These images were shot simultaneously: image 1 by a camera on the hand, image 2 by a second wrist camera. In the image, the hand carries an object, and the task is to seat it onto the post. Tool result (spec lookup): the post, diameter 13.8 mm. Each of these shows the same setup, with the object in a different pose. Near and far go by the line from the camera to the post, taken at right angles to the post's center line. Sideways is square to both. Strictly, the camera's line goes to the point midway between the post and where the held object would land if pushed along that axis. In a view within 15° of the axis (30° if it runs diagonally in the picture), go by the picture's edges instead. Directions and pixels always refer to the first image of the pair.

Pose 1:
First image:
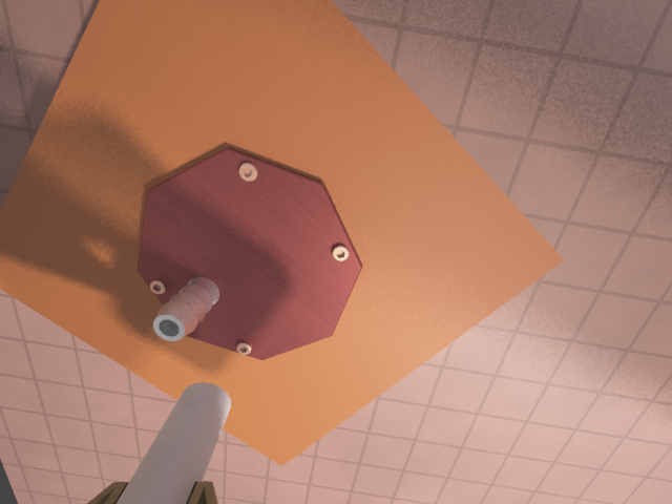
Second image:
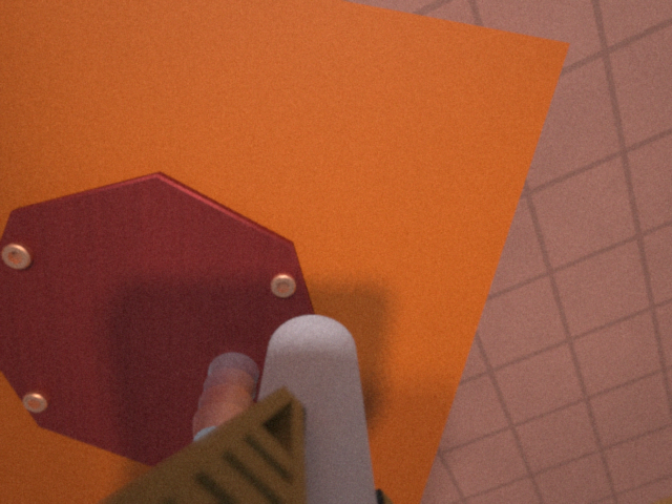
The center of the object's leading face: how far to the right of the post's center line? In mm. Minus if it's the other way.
25
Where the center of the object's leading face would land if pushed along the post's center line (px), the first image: (207, 399)
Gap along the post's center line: 1 mm

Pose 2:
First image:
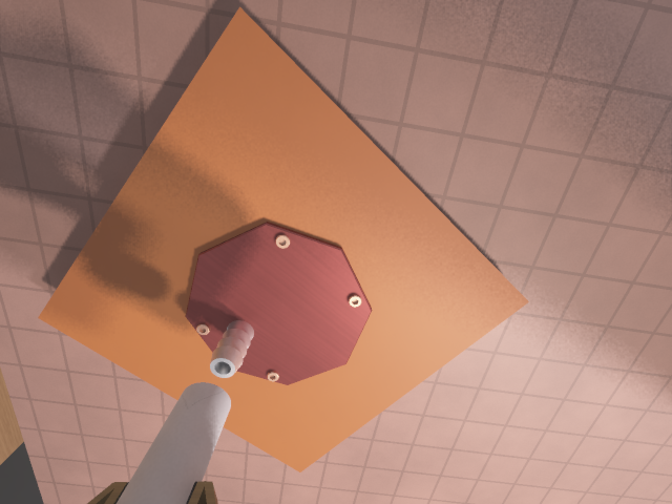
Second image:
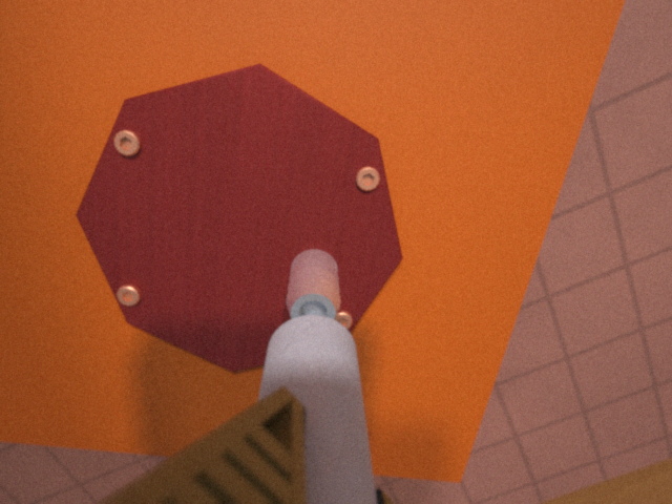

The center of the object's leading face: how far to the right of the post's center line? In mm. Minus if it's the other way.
0
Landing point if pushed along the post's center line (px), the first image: (222, 368)
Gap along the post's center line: 17 mm

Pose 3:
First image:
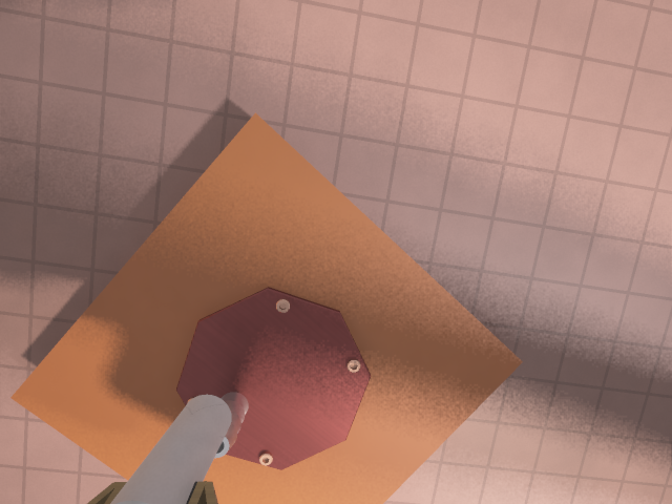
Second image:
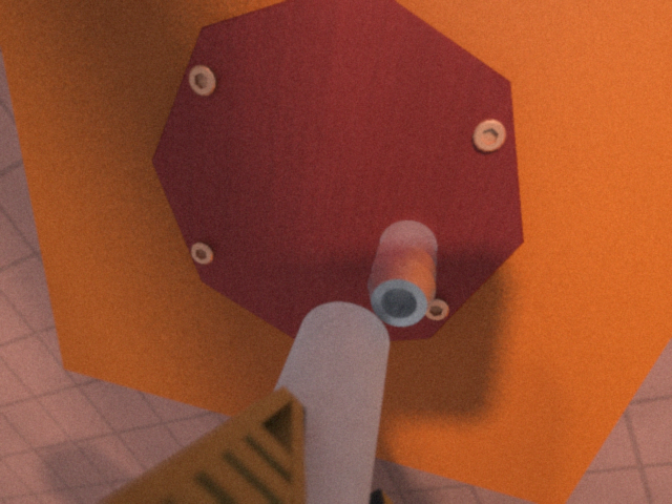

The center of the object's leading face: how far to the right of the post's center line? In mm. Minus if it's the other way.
-8
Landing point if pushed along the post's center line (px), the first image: (209, 413)
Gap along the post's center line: 1 mm
